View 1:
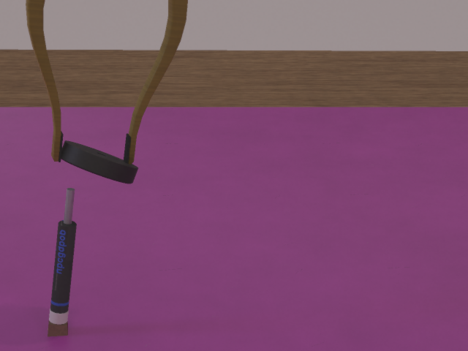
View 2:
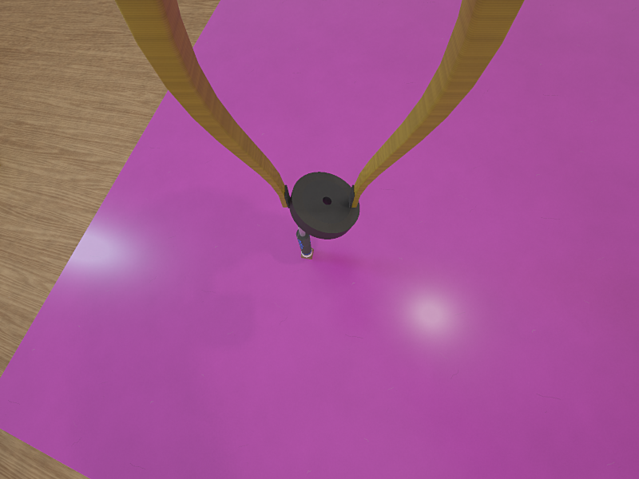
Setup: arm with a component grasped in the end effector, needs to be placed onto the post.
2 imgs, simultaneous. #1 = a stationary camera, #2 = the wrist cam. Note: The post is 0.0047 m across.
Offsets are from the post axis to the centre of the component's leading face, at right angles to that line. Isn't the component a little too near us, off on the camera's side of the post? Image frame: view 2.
No

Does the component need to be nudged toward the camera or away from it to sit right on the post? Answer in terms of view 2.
Toward it

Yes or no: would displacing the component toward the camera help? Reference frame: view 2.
Yes

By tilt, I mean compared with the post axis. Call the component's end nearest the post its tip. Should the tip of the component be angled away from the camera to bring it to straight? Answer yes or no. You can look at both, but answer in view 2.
yes

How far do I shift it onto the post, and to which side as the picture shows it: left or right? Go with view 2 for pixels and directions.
16.1 mm to the left

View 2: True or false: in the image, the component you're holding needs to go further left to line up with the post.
True

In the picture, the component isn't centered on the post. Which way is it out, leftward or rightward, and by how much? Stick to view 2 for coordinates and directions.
Rightward, 16.1 mm

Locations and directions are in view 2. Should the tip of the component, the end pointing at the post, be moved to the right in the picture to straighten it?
Yes

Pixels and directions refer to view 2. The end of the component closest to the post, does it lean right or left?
It leans left.

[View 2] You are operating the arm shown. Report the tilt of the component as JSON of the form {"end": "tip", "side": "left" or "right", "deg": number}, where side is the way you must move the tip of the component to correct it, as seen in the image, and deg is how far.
{"end": "tip", "side": "right", "deg": 17}
